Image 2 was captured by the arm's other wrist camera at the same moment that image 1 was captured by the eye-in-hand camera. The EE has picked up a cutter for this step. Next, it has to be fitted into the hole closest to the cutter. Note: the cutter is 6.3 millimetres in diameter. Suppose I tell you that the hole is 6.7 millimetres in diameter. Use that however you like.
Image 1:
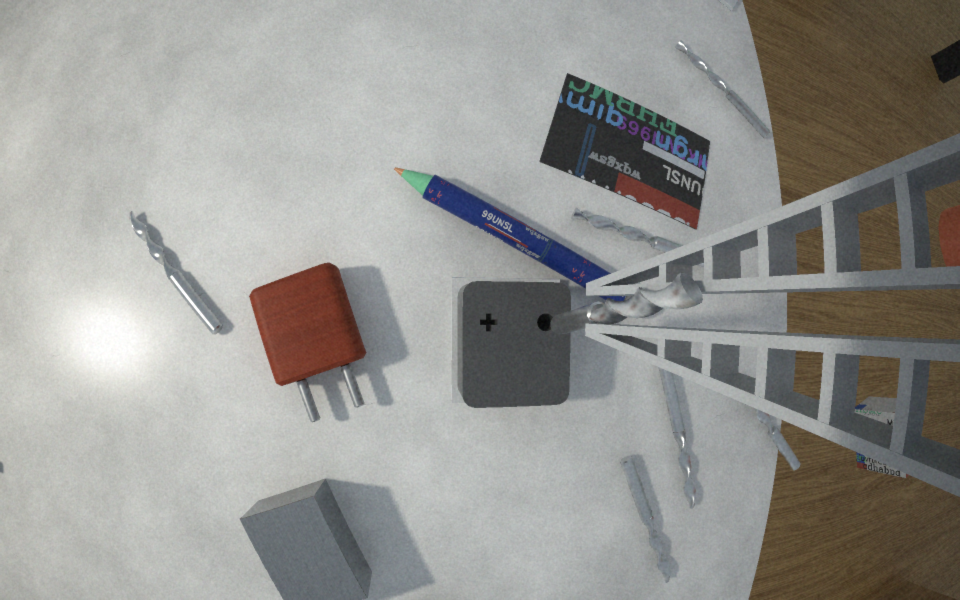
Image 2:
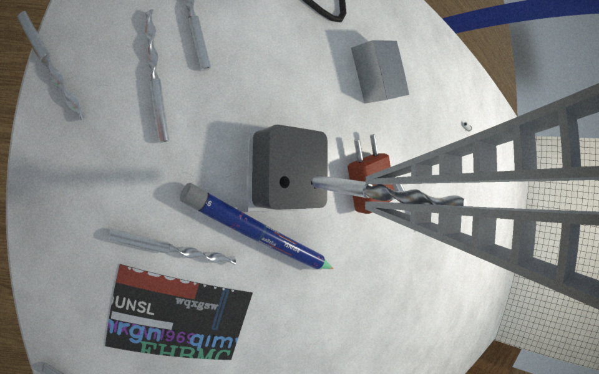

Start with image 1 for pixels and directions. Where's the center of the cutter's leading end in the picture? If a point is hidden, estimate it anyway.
(559, 324)

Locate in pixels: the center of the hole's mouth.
(545, 322)

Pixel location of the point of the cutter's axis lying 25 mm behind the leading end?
(587, 317)

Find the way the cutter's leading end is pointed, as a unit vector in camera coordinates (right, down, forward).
[-0.14, 0.13, 0.98]

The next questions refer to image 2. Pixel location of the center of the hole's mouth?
(284, 182)

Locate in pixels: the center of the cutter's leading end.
(316, 181)

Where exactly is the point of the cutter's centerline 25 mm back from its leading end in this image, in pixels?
(353, 187)

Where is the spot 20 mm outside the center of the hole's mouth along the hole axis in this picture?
(306, 181)

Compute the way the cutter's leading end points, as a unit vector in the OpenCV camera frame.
[-0.58, -0.12, 0.81]

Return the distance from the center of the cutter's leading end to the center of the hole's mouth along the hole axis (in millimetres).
25

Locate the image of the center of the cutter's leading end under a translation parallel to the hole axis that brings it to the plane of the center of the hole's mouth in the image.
(288, 182)

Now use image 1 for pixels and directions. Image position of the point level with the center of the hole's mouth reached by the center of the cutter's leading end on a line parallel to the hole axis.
(538, 322)

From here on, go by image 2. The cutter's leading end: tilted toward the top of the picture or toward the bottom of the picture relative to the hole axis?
Up

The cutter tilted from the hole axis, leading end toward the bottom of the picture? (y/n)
No
